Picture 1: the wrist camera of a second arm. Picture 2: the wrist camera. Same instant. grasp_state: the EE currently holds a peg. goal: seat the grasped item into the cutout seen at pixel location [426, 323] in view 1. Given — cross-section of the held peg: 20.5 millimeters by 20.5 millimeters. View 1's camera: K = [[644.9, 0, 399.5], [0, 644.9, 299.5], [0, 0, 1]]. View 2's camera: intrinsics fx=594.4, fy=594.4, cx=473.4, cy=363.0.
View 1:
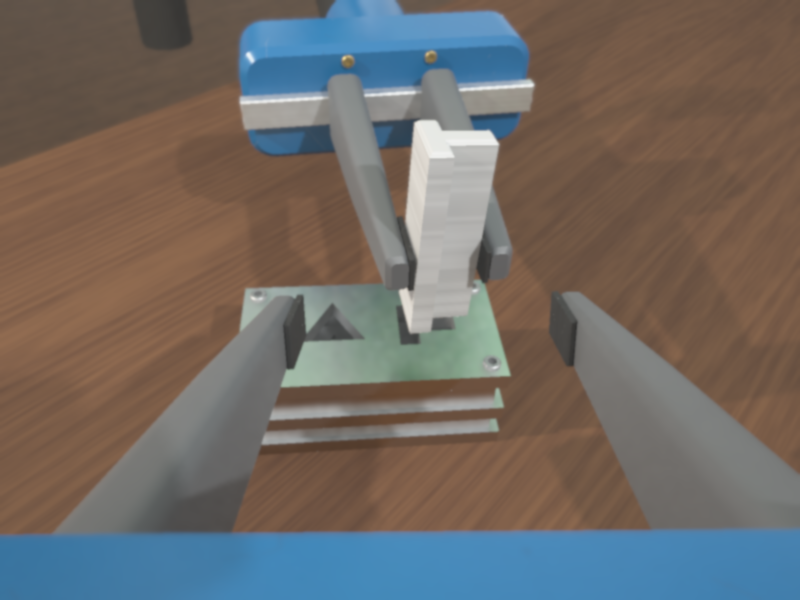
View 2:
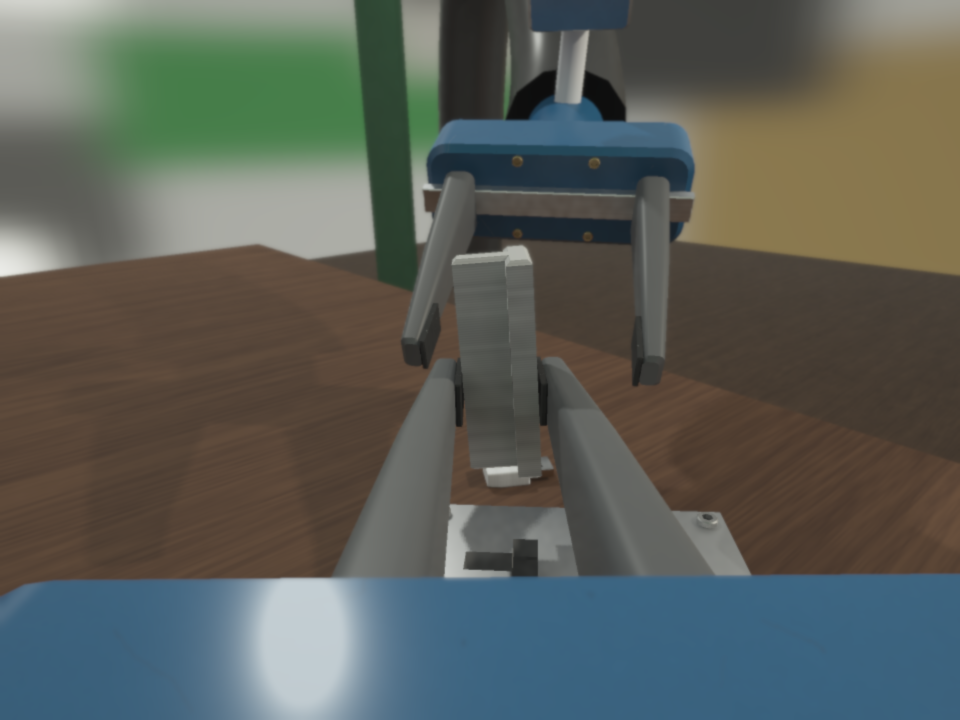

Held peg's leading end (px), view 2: x=504, y=462

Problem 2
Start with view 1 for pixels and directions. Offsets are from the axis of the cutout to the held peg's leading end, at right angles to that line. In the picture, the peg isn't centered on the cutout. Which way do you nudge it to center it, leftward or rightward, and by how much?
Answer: Leftward, 2.6 mm

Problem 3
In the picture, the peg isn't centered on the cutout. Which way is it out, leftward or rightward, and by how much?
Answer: Rightward, 2.6 mm
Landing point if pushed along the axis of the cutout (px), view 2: x=505, y=524
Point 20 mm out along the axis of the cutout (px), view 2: x=500, y=502

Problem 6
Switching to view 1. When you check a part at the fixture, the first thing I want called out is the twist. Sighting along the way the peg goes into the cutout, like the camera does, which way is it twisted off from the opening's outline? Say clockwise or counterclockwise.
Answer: counterclockwise

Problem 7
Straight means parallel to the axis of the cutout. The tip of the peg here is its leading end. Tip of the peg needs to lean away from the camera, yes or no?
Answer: Yes

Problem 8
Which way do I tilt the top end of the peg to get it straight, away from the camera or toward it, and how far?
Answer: Toward the camera, 2.0 degrees
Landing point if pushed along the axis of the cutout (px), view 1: x=430, y=358
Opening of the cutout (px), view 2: x=501, y=561

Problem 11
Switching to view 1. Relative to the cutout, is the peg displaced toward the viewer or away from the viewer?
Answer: Toward the viewer

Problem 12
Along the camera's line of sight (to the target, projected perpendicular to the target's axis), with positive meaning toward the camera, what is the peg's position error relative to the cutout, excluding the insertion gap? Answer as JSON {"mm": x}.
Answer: {"mm": 17.7}
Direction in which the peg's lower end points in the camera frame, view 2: [0.08, 0.92, 0.37]
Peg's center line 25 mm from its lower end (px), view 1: x=443, y=251
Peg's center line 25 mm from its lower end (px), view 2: x=499, y=387

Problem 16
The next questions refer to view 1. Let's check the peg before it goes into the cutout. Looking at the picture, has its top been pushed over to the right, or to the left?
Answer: Right

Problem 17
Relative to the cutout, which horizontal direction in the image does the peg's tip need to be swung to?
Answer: Right
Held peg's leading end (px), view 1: x=434, y=312

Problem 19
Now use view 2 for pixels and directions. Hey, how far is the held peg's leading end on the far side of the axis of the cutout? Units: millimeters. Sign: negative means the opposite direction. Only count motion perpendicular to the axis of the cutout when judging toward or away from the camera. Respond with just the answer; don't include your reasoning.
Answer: 17.9

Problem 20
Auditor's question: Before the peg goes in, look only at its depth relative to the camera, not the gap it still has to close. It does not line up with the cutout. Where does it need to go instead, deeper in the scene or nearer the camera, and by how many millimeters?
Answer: Nearer the camera, 17.9 mm

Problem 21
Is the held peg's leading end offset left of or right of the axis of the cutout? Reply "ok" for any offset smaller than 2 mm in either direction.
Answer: ok
